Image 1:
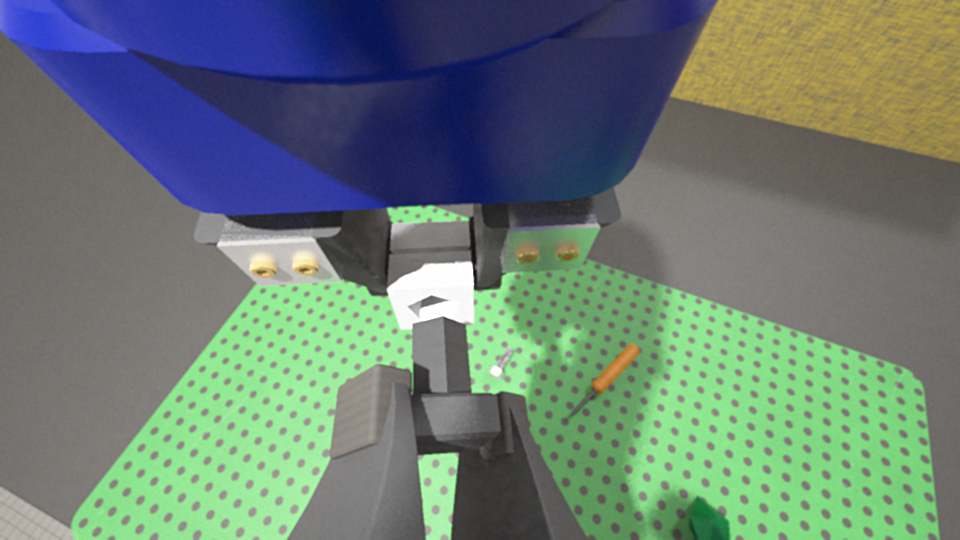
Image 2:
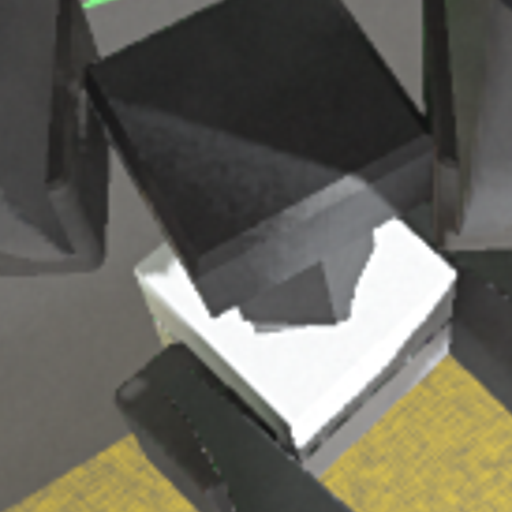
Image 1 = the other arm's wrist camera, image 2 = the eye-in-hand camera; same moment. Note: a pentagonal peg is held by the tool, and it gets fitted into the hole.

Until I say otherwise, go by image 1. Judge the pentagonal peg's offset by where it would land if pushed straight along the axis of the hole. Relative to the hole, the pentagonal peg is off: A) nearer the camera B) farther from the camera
A
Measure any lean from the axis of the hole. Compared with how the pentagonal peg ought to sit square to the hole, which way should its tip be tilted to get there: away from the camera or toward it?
Away from the camera
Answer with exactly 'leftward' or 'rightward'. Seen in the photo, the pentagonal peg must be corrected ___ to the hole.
leftward
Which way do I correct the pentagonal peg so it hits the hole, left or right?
left
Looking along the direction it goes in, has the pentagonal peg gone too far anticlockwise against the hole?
No
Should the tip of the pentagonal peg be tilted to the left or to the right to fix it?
The tip should be tilted to the right.
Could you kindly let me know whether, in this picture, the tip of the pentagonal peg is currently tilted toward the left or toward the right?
The tip is tilted toward the left.
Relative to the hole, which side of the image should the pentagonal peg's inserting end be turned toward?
Right
